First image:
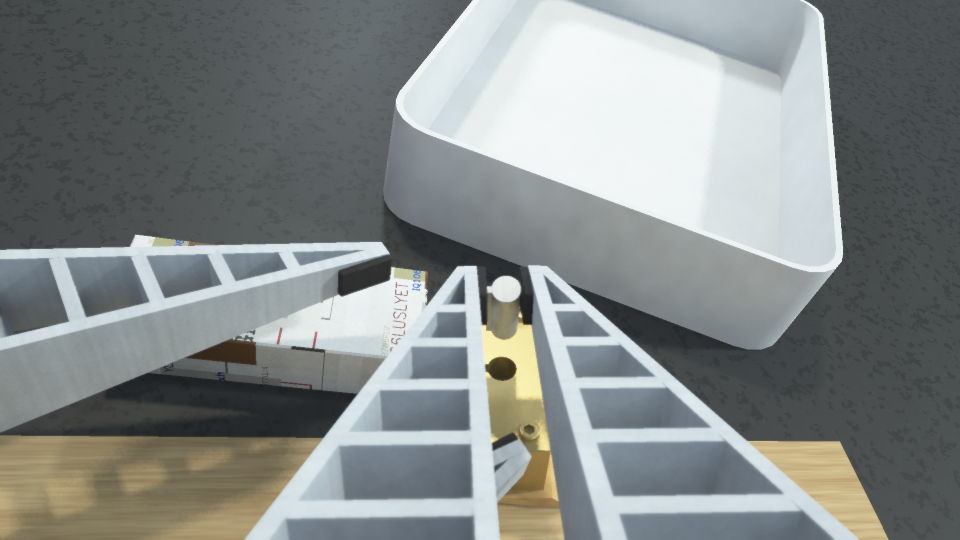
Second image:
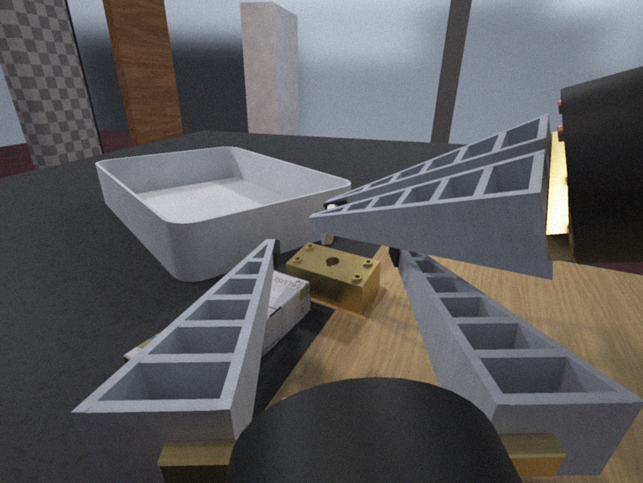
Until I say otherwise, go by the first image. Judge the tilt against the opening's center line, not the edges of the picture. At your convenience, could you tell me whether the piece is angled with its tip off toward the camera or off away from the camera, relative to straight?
Away
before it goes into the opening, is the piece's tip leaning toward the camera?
no
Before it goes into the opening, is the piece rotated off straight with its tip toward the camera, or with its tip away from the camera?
It's rotated with its tip away from the camera.
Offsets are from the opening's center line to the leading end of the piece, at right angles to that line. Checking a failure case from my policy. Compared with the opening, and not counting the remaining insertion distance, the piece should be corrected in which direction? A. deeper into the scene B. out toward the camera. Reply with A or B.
B
